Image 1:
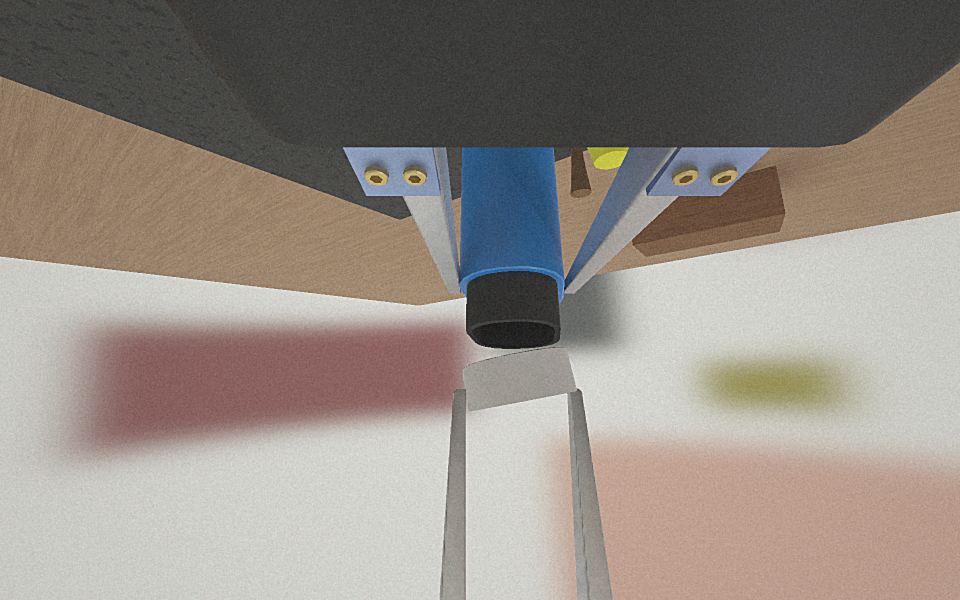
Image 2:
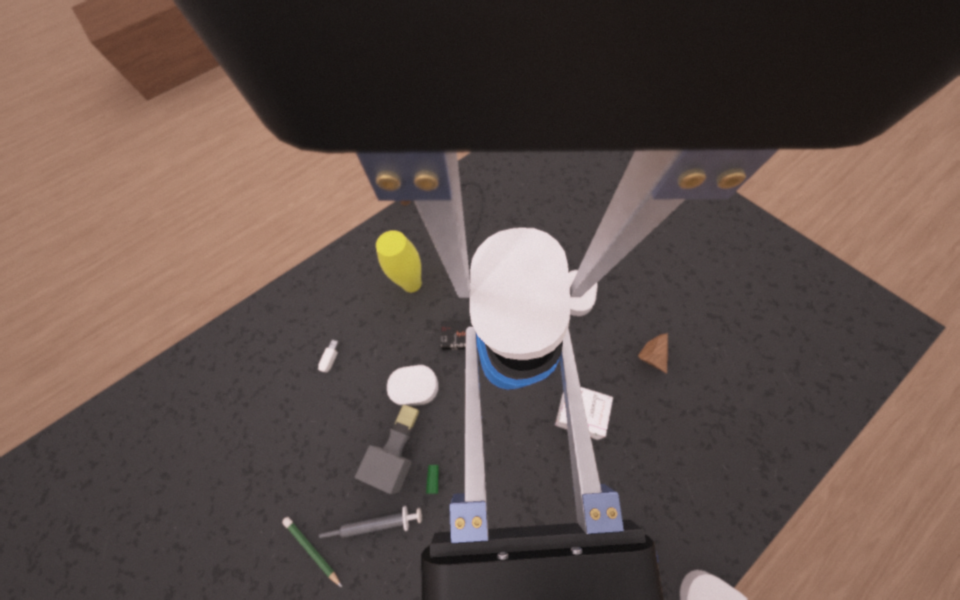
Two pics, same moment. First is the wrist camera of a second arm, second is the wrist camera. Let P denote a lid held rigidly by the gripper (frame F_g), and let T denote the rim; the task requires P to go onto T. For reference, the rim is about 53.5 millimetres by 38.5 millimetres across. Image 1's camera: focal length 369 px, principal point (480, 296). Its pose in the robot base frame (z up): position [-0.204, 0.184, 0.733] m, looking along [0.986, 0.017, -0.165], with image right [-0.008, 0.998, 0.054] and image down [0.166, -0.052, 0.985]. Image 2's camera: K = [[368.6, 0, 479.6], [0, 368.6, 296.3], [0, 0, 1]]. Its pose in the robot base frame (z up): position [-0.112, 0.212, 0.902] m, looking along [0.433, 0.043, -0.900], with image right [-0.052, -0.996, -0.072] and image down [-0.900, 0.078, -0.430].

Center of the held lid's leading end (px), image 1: (511, 361)
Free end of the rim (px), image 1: (514, 336)
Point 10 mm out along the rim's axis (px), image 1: (515, 359)
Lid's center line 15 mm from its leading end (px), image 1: (518, 395)
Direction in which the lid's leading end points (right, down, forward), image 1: [-0.18, -0.94, 0.28]
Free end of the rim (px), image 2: (520, 323)
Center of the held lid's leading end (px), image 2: (521, 299)
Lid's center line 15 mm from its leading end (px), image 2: (518, 289)
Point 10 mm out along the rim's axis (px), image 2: (522, 319)
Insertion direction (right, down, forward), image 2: [0.01, 0.27, 0.96]
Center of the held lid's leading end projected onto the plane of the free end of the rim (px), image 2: (519, 303)
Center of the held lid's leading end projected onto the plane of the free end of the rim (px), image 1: (510, 341)

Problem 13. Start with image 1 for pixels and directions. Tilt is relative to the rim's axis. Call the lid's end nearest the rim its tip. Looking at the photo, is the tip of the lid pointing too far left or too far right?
It's pointing too far left.

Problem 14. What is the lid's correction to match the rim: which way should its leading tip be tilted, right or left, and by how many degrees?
Right, 10 degrees

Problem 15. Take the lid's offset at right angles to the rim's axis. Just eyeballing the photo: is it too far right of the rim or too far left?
It's too far left.

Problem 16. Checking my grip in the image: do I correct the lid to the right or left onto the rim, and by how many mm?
Right, 1.8 mm

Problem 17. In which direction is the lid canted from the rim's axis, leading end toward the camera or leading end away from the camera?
Toward

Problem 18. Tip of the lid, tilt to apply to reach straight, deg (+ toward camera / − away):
-4°

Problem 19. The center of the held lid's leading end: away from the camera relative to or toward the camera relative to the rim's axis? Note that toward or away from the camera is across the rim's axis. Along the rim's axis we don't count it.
Away

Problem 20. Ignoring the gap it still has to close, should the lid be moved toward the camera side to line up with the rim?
Yes

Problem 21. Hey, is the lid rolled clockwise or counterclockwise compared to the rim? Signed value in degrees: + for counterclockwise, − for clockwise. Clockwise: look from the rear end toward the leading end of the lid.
-14
